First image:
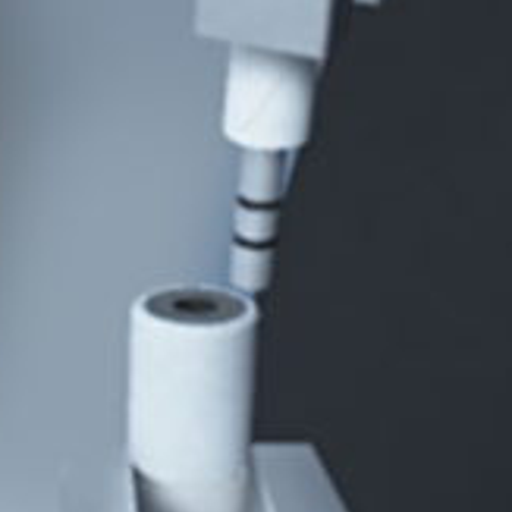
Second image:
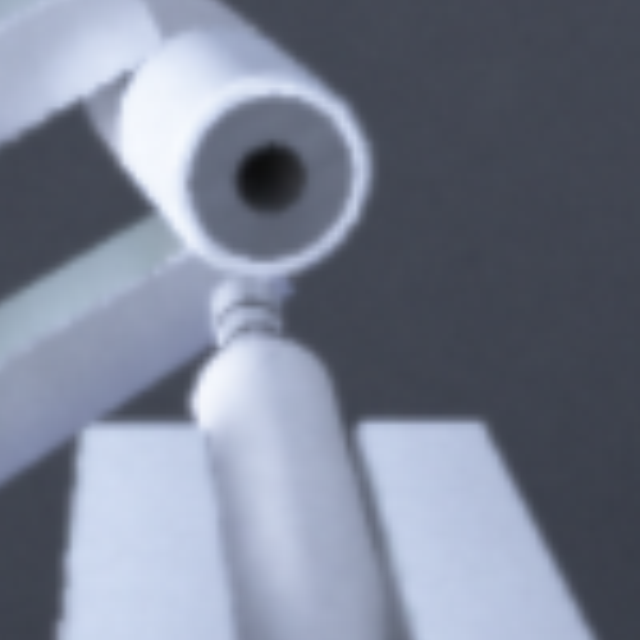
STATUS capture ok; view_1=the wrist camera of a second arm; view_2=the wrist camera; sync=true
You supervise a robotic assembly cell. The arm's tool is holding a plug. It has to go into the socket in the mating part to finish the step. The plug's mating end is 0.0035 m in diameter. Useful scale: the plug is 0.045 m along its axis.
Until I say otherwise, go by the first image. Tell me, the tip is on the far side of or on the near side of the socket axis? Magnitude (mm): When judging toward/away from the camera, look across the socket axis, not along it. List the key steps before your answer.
The first image: tip at (249, 284), socket at (195, 306)
The second image: tip at (243, 300), socket at (270, 178)
Let g be the gap along the axis, d the offset away from the first image's camera, and s the offset to the right in the first image
s ≈ 4.7 mm
In the first image it looks 2.0 mm out along the axis: 0.94 g + 0.35 d - 0.01 s = 2.0
In the second image it looks -5.7 mm across the axis (right is positive): 0.92 d - 0.39 s = -5.7
Solving: g = 3.7 mm, d = -4.2 mm
=> 4.2 mm to the near side
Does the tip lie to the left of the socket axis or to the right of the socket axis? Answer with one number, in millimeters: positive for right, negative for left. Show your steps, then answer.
Tip at (249, 284), socket at (195, 306)
Gap along the axis ≈ 3.7 mm
Pushed straight in, it lands at (247, 325)
Its miss has a component of 52.7 px right
Scale that way ≈ 11.29 px/mm
Offset = 52.7 / 11.29 = 4.7 mm
=> +4.7
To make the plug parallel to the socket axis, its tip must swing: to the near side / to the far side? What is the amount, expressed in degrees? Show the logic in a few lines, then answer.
If it were straight, the plug would be seen about 71° from end-on
It's seen about 61° from end-on
Its back end leans 71 - 61 = 10° to the near side, so its tip points to the far side
=> 10° to the near side
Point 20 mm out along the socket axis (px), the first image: (206, 79)
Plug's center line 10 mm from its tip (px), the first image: (261, 177)
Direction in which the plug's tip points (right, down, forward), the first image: [-0.02, 0.79, 0.62]
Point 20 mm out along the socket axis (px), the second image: (364, 272)
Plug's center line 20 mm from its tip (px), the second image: (273, 451)
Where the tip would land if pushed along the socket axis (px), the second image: (229, 282)
